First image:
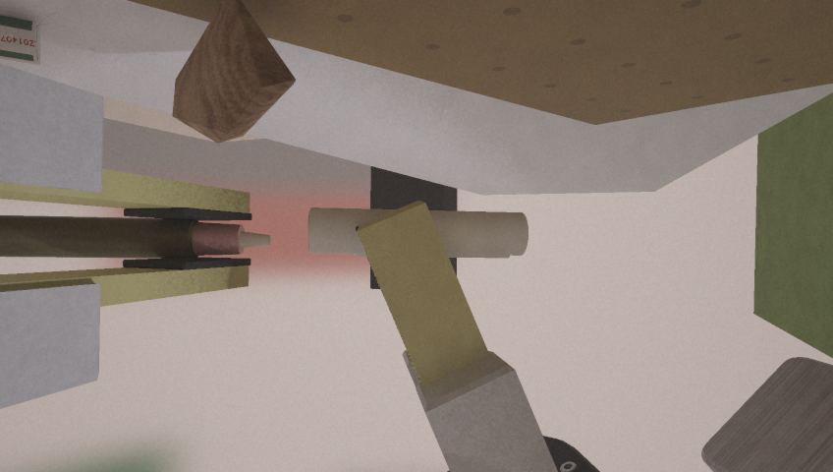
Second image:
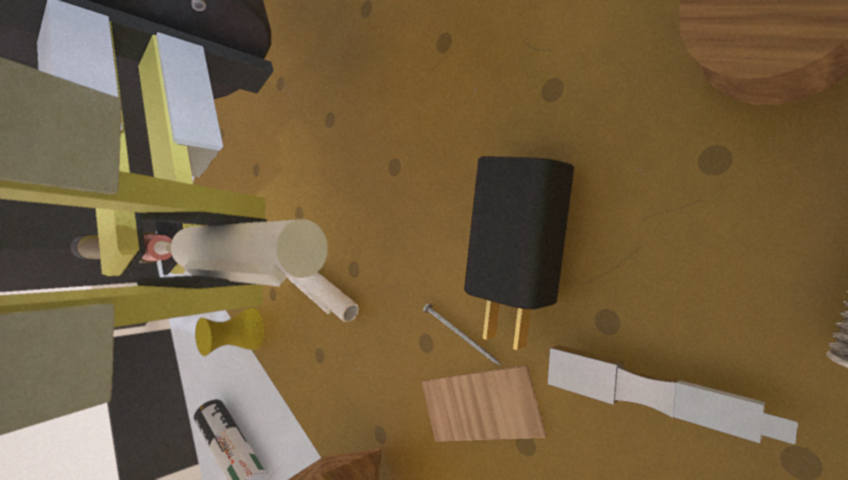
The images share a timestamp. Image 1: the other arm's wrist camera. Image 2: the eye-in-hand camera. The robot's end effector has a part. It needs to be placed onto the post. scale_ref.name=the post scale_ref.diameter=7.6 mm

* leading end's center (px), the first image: (310, 230)
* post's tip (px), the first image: (269, 239)
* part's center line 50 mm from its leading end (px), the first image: (515, 233)
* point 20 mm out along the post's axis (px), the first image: (356, 241)
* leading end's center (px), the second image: (192, 247)
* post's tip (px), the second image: (169, 247)
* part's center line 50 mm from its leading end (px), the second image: (299, 248)
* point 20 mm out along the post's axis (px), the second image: (200, 248)
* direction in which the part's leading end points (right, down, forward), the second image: [-0.73, 0.01, 0.68]
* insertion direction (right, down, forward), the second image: [-0.73, 0.01, 0.68]
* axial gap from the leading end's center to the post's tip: 9.2 mm
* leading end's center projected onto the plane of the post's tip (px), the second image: (179, 247)
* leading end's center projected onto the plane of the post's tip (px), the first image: (269, 229)

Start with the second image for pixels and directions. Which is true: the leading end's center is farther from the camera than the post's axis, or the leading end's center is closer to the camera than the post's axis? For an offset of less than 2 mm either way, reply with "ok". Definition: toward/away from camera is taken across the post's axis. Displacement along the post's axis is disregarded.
farther

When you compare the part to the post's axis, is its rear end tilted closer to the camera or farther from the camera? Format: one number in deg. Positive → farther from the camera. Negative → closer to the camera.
0
